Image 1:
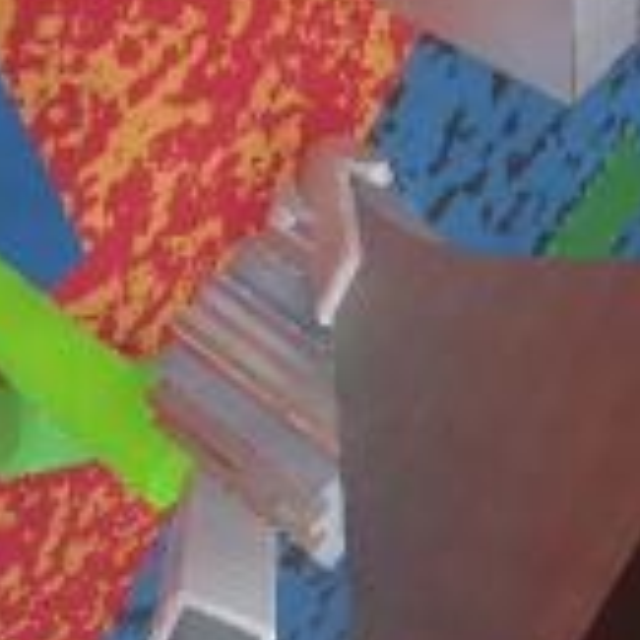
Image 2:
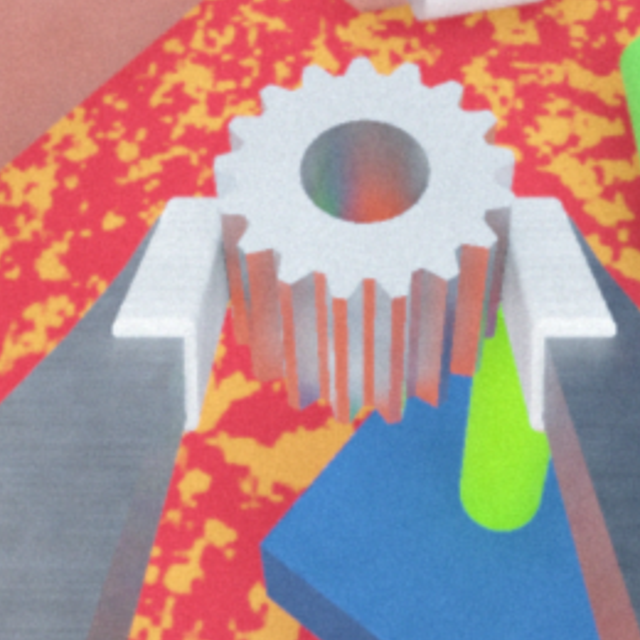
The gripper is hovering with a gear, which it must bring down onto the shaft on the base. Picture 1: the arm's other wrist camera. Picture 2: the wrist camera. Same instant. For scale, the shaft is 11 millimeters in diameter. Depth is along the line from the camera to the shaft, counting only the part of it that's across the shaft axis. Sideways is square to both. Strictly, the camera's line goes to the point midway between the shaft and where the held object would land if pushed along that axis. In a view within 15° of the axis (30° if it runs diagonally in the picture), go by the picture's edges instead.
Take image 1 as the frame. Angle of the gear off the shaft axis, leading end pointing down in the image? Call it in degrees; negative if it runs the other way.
0
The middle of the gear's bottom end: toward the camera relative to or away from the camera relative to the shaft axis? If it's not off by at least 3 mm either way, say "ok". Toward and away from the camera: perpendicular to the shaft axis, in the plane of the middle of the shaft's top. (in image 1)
Toward
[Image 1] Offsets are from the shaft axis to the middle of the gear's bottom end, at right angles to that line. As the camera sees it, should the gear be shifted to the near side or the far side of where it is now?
the far side
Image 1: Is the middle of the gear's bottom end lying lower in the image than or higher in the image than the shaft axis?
Higher
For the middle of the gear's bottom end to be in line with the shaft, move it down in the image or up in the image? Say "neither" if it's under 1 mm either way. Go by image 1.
Down
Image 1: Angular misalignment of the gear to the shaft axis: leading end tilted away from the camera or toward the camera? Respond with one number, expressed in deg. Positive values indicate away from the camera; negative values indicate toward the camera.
0
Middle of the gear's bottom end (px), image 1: (241, 331)
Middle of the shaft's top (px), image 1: (182, 467)
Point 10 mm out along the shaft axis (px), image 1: (244, 518)
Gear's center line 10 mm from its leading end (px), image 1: (307, 379)
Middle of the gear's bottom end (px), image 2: (364, 303)
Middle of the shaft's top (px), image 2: (535, 286)
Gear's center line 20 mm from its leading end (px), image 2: (364, 192)
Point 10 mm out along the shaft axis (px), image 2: (544, 233)
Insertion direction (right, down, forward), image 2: [0.00, 0.66, 0.75]
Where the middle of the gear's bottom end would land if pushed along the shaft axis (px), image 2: (364, 304)
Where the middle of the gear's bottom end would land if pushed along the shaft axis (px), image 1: (240, 330)
